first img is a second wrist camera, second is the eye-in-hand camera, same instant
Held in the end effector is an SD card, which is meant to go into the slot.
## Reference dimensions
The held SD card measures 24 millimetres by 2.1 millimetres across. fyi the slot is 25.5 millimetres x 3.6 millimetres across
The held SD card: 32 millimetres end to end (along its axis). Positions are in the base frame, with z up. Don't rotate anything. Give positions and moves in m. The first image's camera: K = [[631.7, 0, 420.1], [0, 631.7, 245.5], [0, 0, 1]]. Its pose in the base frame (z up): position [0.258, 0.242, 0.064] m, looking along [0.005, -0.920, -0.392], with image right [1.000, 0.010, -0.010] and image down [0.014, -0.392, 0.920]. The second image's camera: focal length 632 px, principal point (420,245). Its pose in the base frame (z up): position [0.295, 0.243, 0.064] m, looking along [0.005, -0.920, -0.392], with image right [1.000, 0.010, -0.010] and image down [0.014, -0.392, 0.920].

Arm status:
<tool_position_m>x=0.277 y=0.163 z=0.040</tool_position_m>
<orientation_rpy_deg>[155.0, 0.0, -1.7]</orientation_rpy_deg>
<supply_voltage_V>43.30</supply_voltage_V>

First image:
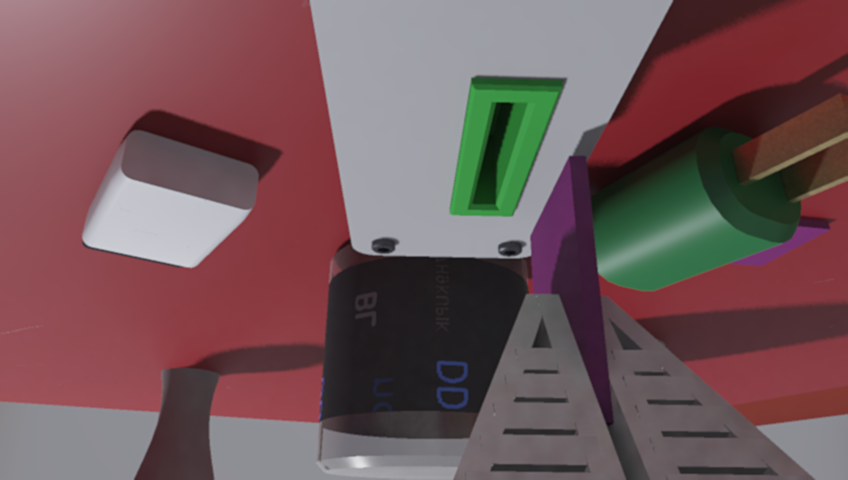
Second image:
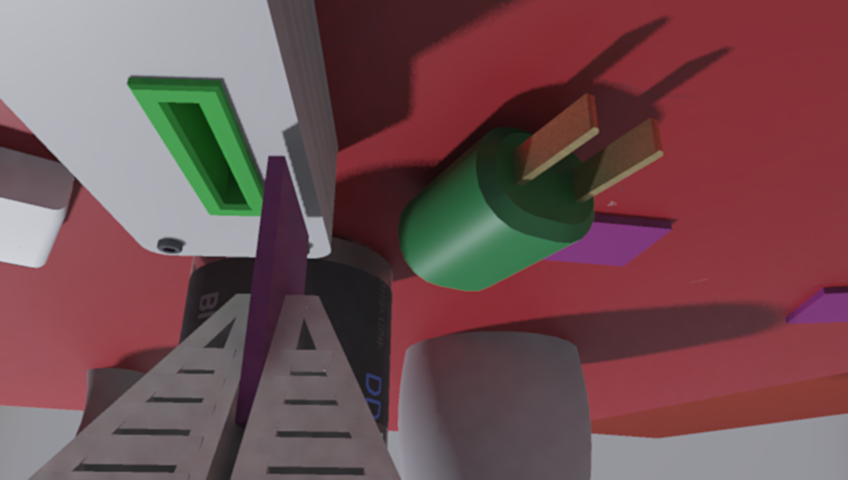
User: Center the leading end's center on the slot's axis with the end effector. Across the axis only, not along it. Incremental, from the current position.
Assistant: x=-0.009 y=0.007 z=0.000

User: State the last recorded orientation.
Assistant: [155.0, 0.0, -1.7]

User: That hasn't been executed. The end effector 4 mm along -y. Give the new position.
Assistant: x=0.277 y=0.159 z=0.040
